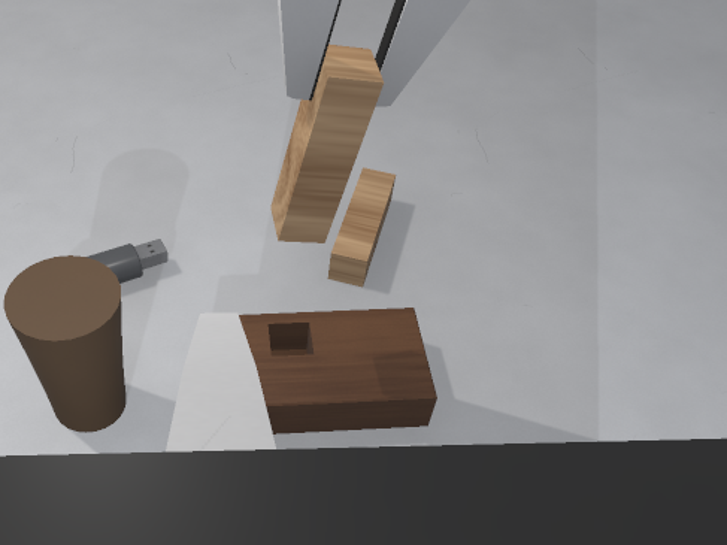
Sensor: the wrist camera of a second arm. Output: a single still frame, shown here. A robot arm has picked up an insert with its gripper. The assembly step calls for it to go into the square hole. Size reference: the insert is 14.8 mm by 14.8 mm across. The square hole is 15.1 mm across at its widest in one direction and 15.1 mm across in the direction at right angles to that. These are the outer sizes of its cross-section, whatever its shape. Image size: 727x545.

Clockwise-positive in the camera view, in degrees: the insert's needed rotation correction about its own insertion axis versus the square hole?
4°

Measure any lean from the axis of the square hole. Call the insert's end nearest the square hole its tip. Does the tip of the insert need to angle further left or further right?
Further right

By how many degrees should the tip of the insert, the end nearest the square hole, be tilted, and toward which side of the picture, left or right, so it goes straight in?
11° to the right

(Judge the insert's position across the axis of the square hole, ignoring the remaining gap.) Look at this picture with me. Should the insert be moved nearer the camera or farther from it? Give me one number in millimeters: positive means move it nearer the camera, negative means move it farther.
+3.1 mm

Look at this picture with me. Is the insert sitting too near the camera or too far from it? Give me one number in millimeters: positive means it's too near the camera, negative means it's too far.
-3.1 mm

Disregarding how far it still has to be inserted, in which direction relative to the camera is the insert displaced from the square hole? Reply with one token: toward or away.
away
